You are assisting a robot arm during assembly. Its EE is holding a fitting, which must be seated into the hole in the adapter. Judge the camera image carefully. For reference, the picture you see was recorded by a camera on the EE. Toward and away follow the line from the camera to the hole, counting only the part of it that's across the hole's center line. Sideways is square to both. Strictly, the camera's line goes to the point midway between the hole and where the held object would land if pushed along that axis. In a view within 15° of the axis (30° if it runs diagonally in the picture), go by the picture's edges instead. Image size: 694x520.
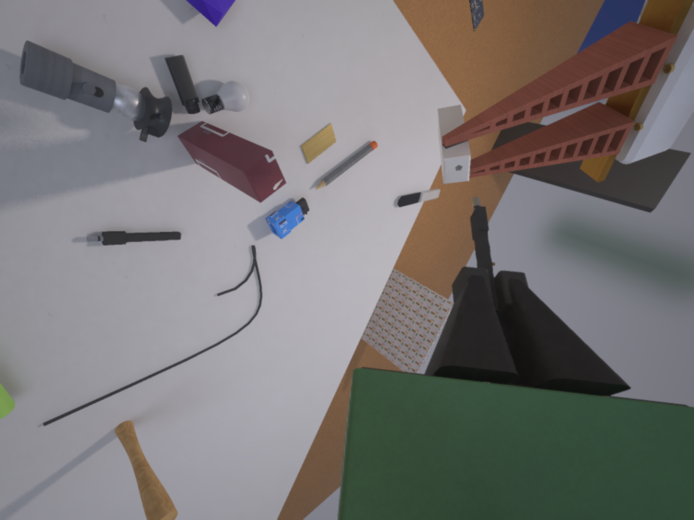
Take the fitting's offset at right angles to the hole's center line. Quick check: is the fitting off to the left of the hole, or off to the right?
It's off to the right.

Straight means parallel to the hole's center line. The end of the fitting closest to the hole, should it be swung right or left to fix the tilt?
It should be swung left.

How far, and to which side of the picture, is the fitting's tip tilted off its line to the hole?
2° to the right

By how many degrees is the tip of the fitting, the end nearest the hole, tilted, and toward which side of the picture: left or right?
2° to the right

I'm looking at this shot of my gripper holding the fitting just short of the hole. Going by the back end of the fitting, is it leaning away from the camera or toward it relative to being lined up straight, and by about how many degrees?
Away from the camera, 5°

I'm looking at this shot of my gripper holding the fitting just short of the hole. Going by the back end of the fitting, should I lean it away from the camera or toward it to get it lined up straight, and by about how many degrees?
Toward the camera, 5°

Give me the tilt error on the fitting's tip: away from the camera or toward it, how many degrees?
Toward the camera, 5°
